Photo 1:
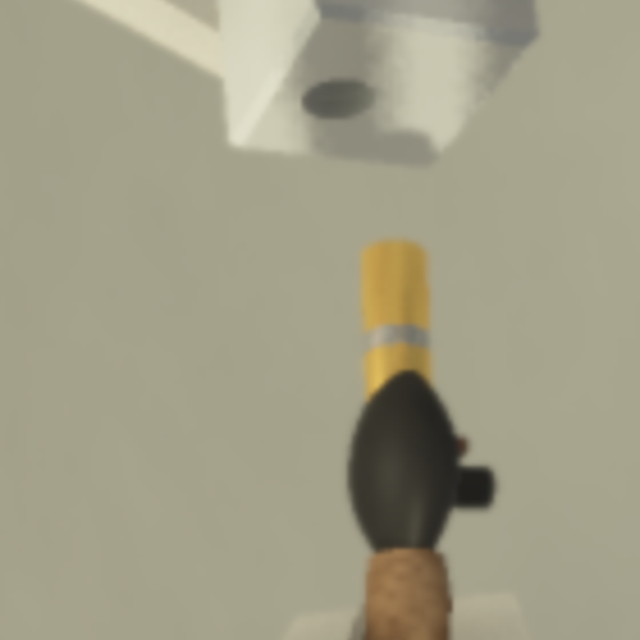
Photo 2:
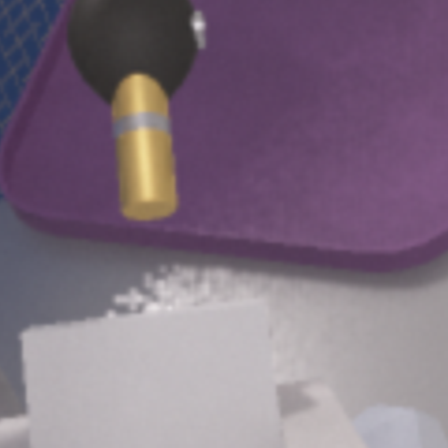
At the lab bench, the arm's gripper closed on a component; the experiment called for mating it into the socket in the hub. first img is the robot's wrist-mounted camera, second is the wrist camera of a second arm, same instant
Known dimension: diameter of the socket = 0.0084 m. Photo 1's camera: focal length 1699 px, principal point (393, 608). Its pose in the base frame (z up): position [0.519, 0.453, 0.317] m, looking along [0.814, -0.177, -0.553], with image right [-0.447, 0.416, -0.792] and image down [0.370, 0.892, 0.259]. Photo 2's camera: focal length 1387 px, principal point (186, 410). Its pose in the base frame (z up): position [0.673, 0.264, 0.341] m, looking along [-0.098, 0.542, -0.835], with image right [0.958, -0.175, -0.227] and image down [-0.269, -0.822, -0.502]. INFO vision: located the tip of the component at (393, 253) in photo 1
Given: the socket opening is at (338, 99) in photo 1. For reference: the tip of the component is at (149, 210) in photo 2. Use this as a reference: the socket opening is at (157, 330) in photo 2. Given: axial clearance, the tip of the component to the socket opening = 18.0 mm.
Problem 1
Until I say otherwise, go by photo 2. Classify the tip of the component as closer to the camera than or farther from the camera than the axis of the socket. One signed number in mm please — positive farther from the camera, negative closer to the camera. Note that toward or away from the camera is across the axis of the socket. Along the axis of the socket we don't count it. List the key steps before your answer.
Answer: Photo 2: leading end at (149, 210), socket at (157, 330)
Photo 1: leading end at (393, 253), socket at (338, 99)
Let g be the gap along the axis, d the offset away from photo 2's camera, and s the offset to the right in photo 2
s ≈ 0.7 mm
In photo 2 it looks 15.6 mm out along the axis: 0.95 g - 0.31 d = 15.6
In photo 1 it looks 4.3 mm across the axis (right is positive): 0.94 d - 0.35 s = 4.3
Solving: g = 18.0 mm, d = 4.8 mm
Final answer: 4.8
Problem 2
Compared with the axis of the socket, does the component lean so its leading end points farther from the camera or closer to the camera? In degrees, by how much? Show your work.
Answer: Leading end at (149, 210)
20 mm back along its center line: (136, 68)
If it were straight, that would be at (133, 72)
The difference has a component of 4.0 px closer to the camera
At about 3.65 px/mm, that's 4.0 / 3.65 = 1.1 mm
Its back end leans asin(1.1 / 20) = 3° that way, so its leading end points farther from the camera
Final answer: farther, 3 deg
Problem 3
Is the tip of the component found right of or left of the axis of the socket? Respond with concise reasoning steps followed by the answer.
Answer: Leading end at (149, 210), socket at (157, 330)
Gap along the axis ≈ 18.0 mm
Pushed straight in, it lands at (164, 341)
Its miss has a component of 5.7 px right
Scale that way ≈ 7.95 px/mm
Offset = 5.7 / 7.95 = 0.7 mm
Final answer: right
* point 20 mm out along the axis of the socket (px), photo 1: (355, 265)
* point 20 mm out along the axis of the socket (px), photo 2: (140, 181)
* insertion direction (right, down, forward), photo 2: [0.11, 0.96, -0.25]
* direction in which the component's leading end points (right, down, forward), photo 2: [0.09, 0.98, -0.20]
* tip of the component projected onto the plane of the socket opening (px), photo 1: (377, 107)
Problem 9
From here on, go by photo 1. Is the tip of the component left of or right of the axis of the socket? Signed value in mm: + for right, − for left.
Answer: 4.3
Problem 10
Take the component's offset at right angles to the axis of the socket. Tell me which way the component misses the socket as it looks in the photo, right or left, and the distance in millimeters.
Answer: Right, 4.3 millimeters
